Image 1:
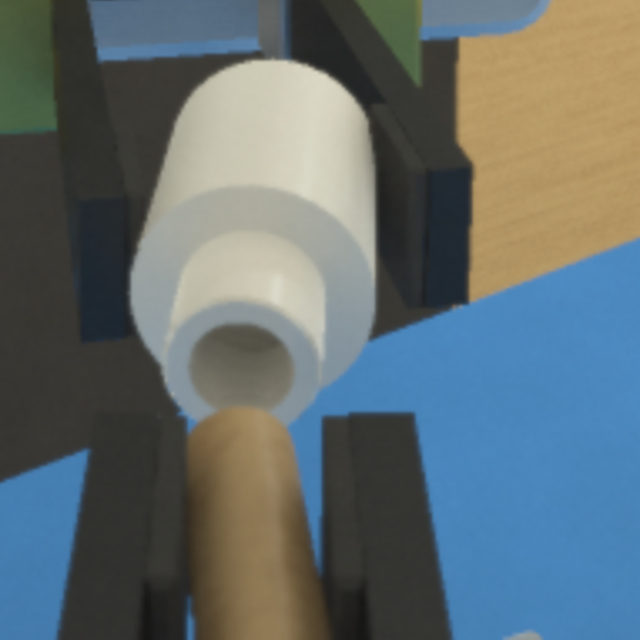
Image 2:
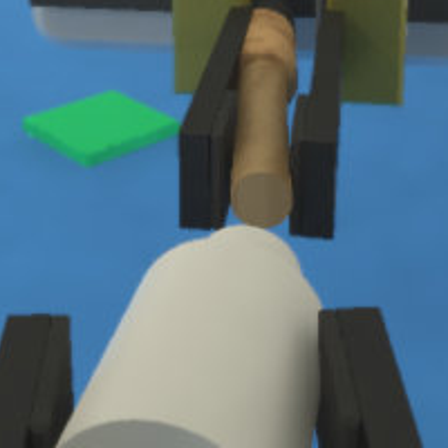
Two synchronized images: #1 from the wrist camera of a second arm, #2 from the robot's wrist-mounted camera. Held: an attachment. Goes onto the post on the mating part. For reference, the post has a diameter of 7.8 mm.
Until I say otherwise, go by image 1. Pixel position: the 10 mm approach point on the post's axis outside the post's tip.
(225, 370)
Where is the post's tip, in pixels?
(237, 457)
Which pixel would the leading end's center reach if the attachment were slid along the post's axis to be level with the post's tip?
(258, 480)
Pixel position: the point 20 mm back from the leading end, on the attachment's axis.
(260, 237)
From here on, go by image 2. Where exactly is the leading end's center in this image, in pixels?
(248, 273)
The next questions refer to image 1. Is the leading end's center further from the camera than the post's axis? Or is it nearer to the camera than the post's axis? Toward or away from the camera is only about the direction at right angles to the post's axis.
Further
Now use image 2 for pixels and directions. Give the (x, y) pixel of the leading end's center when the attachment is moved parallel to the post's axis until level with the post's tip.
(250, 214)
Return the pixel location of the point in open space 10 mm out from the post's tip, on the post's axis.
(261, 244)
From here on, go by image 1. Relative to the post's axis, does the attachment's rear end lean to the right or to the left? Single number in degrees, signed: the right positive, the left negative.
+10
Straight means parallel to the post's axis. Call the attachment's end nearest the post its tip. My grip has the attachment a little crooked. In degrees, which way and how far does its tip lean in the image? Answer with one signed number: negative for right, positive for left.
10°
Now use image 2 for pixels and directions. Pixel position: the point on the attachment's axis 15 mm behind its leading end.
(219, 358)
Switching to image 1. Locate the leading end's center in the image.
(241, 370)
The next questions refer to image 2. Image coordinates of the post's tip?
(261, 200)
